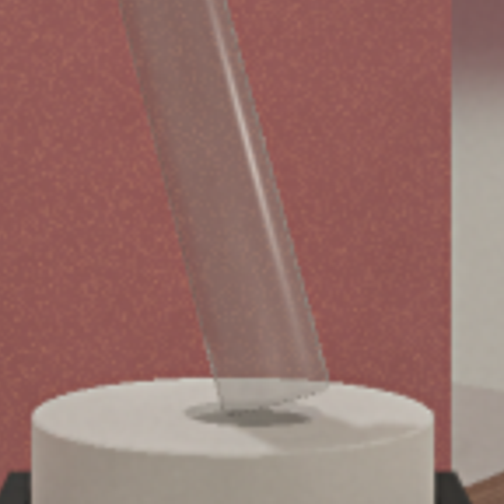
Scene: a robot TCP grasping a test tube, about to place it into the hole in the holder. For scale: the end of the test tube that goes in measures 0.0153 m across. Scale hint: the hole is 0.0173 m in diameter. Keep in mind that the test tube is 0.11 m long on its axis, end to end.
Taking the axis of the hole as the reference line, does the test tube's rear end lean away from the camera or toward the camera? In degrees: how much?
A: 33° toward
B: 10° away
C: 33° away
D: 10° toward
B
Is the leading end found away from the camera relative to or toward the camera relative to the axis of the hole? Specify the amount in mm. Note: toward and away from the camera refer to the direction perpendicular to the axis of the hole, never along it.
Can't tell exactly from this view: probably between 14.0 mm toward and 3.0 mm toward. A closer look or another angle would help.
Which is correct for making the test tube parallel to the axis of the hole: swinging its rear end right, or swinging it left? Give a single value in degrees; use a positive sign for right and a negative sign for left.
15
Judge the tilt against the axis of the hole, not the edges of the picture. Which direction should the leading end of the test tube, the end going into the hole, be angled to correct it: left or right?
left
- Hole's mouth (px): (253, 412)
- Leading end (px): (277, 403)
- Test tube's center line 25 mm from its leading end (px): (231, 227)
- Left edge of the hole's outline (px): (191, 412)
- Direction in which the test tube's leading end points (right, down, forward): [0.25, 0.95, -0.20]
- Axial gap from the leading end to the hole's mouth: 2.2 mm
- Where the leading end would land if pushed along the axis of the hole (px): (277, 420)
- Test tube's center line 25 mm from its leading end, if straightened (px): (277, 220)
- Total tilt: 18°
